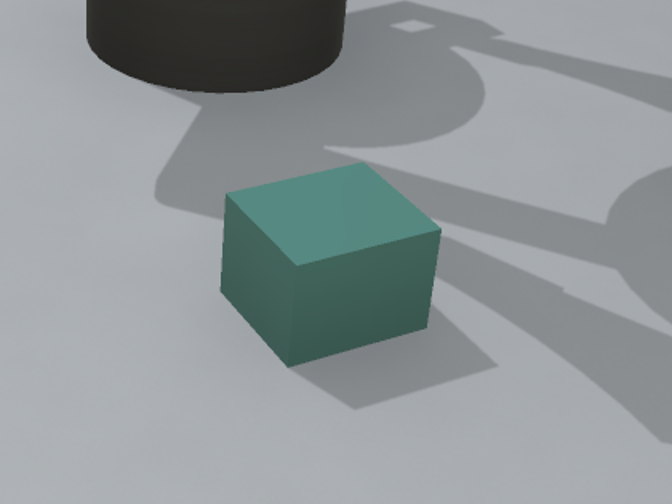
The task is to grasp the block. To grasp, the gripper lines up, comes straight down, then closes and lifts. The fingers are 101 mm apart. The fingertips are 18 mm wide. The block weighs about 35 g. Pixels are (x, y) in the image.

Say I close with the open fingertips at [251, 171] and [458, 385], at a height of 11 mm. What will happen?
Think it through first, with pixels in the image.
Way in: clear.
The fingers overlap it by 18 mm from their tips.
Width at the pads: 34 mm
Once gripped, the pads press on it head-on.
Weight: about 35 g
Center of mass: [326, 261], 6 mm horizontally from the middle of where it's gripped
The pads can hold that.
Answer: It's held firmly, and lifts cleanly.
